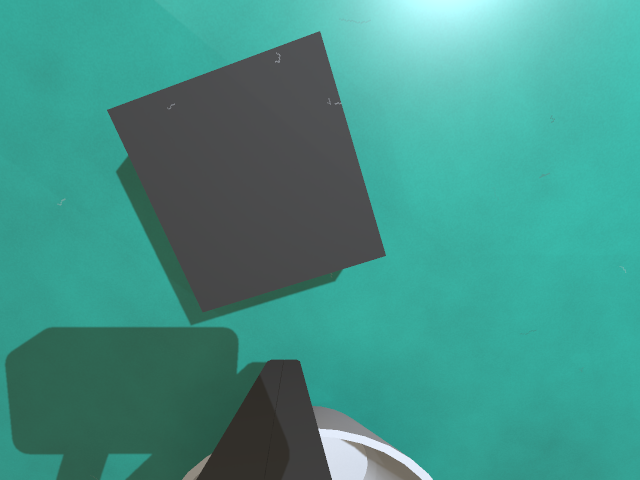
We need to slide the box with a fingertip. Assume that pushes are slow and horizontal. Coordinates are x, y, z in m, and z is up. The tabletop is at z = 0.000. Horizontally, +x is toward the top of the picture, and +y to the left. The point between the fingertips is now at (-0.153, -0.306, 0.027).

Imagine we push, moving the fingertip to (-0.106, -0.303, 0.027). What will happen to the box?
It slides along with almost no turn.
